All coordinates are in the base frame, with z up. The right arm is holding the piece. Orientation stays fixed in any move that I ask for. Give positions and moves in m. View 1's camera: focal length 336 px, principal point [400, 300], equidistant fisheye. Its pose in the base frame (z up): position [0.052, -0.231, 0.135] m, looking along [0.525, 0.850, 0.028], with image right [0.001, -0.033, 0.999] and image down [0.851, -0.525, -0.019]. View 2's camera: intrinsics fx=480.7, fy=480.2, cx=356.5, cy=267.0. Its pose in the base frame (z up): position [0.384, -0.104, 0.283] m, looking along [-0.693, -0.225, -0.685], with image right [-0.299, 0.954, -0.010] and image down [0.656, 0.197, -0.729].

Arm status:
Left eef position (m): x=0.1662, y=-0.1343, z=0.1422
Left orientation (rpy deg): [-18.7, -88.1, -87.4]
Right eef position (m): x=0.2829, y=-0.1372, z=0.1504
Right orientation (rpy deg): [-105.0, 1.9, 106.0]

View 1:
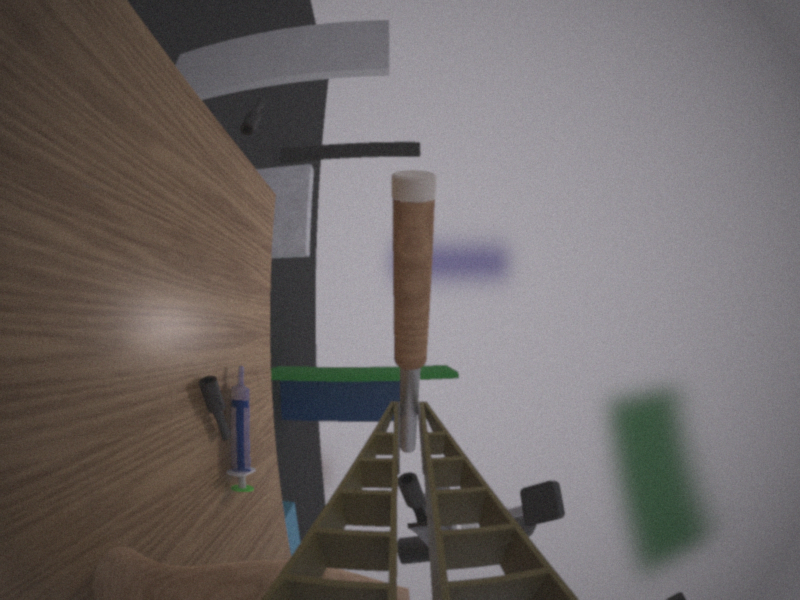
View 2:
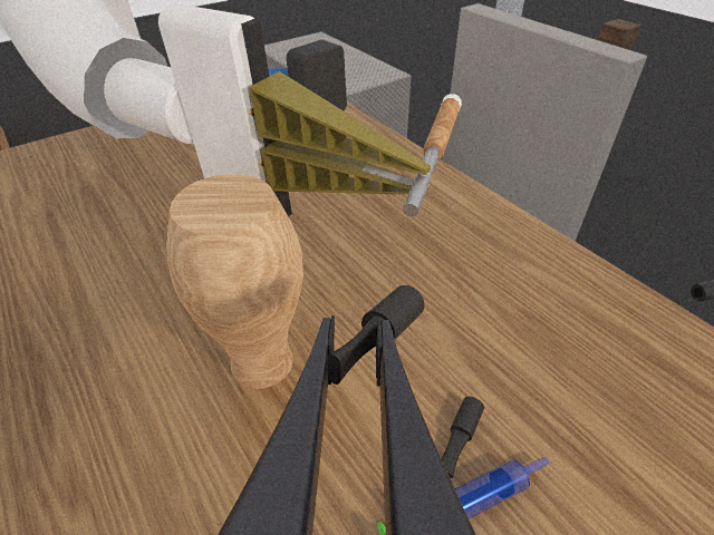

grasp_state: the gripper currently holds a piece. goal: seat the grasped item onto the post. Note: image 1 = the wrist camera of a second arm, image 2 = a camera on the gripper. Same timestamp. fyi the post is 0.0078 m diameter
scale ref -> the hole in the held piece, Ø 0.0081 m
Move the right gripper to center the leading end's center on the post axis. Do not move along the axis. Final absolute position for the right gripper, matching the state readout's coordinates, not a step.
x=0.2829, y=-0.1501, z=0.1493
